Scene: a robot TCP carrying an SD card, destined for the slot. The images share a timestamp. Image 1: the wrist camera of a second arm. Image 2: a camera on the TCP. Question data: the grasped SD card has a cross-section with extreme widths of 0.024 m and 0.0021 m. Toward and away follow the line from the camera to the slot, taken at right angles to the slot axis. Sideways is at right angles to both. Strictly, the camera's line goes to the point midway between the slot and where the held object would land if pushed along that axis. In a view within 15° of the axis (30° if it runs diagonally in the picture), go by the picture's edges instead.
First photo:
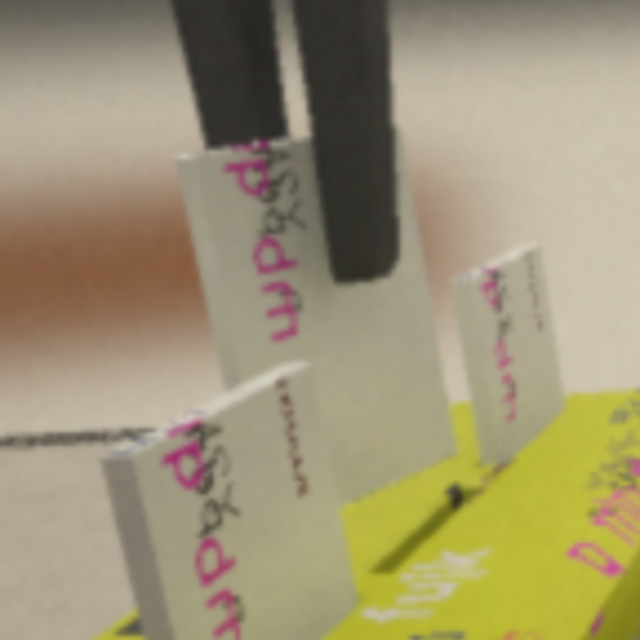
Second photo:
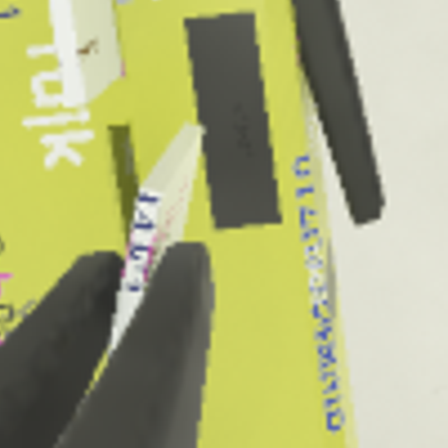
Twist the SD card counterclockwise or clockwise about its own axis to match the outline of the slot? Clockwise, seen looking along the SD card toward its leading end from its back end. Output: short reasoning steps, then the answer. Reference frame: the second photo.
Across its leading end, its midline runs from (165, 225) to (183, 229)
Matched to the slot, that would run from (165, 228) to (183, 226)
So it's rolled about 19° clockwise
=> Counterclockwise
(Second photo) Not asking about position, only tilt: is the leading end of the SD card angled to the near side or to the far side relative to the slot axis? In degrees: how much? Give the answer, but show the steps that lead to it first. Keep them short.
Leading end at (174, 227)
30 mm back along its center line: (130, 310)
If it were straight, that would be at (130, 310)
The difference has a component of 0.0 px to the near side
At about 10.47 px/mm, that's 0.0 / 10.47 = 0.0 mm
Its back end leans asin(0.0 / 30) = 0° that way
=> 0°
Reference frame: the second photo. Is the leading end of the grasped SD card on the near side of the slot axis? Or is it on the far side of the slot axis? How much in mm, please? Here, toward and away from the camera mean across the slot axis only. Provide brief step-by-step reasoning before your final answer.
The second photo: leading end at (174, 227), slot at (133, 229)
The first photo: leading end at (364, 493), slot at (427, 522)
Let g be the gap along the axis, d the offset away from the second photo's camera, and s the offset to the right in the second photo
s ≈ 3.8 mm
In the second photo it looks -2.6 mm out along the axis: 0.3 g + 0.95 d - 0.04 s = -2.6
In the first photo it looks 3.6 mm out along the axis: 0.96 g + 0.14 d + 0.25 s = 3.6
Solving: g = 3.3 mm, d = -3.6 mm
=> Near side, 3.6 mm
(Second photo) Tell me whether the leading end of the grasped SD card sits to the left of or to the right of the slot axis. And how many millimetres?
Right, 3.8 mm
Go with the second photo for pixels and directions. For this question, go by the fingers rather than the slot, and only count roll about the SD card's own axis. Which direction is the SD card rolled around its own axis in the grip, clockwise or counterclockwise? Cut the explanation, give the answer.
Clockwise
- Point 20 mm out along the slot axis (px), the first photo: (388, 307)
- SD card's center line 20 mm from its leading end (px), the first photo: (322, 277)
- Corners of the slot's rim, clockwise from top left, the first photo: (359, 572), (460, 481), (484, 480), (387, 570)
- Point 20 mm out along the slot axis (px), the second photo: (101, 280)
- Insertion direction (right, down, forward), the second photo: [-0.02, -0.16, 0.99]
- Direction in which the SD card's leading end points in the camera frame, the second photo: [-0.02, -0.16, 0.99]
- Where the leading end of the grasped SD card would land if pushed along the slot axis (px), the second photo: (178, 220)
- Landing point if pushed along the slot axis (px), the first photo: (371, 527)
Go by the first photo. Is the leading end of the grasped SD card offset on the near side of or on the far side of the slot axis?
Far side
